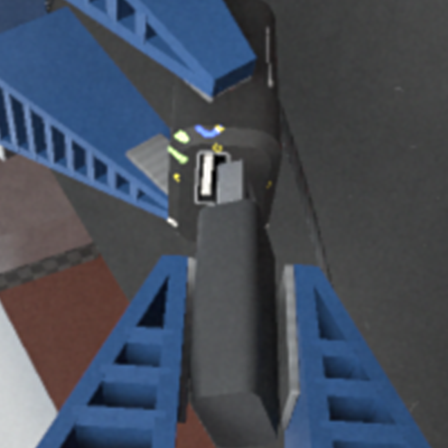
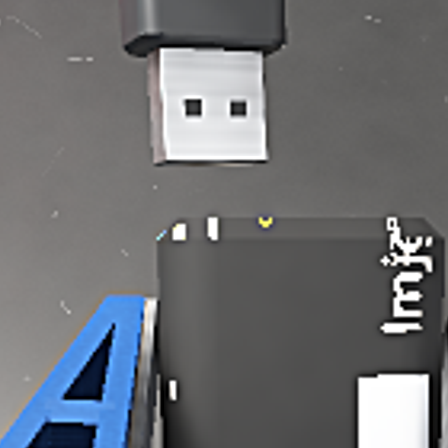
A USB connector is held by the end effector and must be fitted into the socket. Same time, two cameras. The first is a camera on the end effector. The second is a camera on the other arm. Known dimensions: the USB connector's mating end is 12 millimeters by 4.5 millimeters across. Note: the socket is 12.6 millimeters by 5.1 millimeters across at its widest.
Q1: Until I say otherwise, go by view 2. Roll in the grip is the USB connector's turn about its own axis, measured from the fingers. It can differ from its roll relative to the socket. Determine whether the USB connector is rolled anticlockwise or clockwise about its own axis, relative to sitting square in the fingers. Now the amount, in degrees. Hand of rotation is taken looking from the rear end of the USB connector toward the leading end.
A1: anticlockwise, 20°

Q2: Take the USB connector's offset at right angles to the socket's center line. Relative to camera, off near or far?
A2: Far

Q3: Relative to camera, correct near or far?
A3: Near

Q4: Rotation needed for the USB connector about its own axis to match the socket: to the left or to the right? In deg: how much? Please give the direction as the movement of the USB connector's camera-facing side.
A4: left, 20°

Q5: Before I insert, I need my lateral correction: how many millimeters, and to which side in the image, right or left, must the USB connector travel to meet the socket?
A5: 4.8 mm, right
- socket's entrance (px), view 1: [211, 179]
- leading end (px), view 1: [239, 187]
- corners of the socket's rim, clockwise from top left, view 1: [200, 152], [228, 154], [222, 203], [196, 201]
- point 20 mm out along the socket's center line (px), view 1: [209, 261]
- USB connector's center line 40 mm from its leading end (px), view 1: [236, 376]
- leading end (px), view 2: [211, 164]
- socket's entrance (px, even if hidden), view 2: [255, 219]
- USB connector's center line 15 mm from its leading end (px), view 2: [203, 22]
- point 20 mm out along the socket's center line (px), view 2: [253, 25]
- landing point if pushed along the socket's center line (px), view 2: [211, 221]
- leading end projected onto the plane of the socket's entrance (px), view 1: [239, 163]
